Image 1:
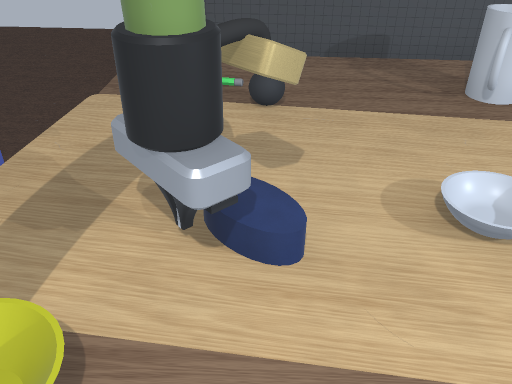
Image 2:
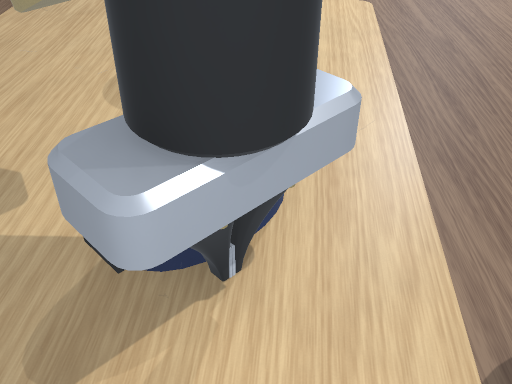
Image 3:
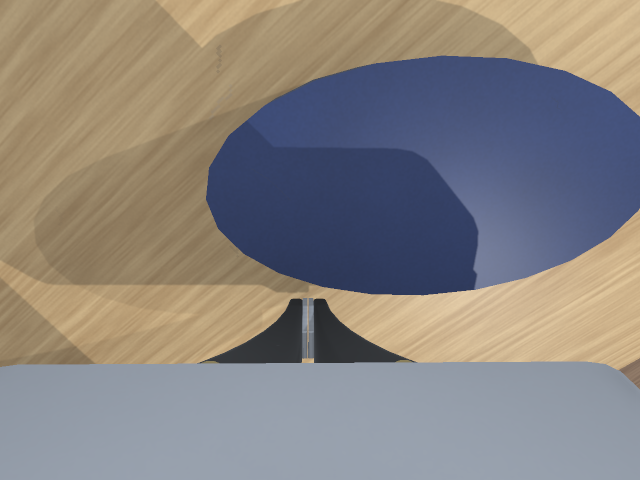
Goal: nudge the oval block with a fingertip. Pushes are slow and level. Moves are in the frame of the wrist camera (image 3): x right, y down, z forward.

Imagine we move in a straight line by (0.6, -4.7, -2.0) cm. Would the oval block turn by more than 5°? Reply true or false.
true

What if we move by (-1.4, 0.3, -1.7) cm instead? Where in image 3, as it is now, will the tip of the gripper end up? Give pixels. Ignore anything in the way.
(253, 332)

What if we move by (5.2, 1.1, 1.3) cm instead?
(459, 335)
